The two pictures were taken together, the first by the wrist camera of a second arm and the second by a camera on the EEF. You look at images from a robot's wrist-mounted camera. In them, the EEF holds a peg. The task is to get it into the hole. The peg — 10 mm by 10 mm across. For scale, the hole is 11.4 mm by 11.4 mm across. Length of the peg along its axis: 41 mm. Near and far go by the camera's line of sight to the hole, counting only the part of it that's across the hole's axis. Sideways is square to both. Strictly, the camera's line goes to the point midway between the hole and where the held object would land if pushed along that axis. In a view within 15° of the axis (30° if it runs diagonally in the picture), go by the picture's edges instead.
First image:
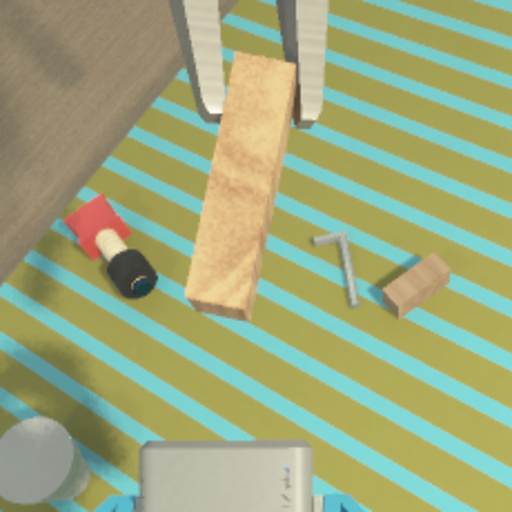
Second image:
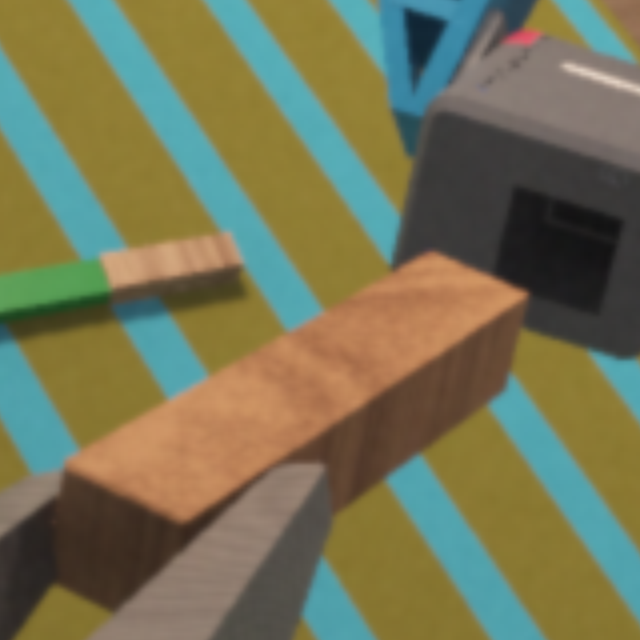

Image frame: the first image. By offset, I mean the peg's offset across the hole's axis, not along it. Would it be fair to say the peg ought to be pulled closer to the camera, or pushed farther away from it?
pushed
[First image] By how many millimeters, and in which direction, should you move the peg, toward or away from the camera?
3.5 mm away from the camera
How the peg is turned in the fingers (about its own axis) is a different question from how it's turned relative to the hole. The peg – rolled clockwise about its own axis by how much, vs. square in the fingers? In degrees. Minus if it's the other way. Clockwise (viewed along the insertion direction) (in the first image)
18
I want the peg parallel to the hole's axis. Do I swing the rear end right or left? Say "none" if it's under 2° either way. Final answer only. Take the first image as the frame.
Left
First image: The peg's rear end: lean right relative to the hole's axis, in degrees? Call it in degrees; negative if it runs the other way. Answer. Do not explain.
12
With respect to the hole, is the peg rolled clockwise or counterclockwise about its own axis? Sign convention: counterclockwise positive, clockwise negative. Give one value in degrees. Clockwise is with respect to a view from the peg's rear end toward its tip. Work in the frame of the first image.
0
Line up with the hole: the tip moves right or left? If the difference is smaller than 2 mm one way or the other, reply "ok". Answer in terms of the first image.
ok
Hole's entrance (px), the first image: (218, 441)
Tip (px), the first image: (218, 310)
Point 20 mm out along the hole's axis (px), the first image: (218, 327)
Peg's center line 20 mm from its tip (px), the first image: (242, 196)
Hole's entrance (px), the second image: (557, 251)
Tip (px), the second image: (470, 319)
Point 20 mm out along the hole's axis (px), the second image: (478, 343)
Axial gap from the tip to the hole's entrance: 22.2 mm
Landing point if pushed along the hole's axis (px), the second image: (558, 219)
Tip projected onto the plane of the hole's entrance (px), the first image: (219, 441)
